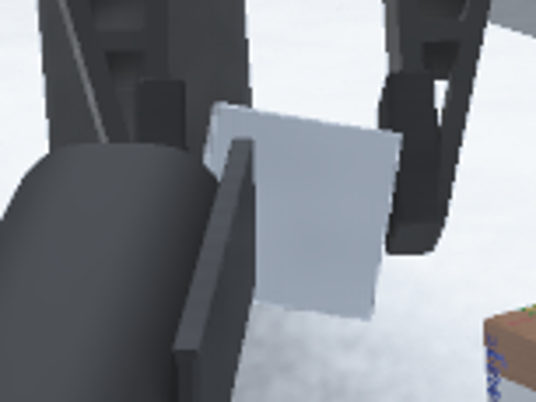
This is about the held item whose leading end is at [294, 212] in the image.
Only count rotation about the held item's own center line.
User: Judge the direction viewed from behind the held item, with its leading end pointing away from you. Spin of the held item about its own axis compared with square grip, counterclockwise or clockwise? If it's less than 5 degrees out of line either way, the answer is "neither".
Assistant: Counterclockwise
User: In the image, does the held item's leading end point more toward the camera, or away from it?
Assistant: Toward
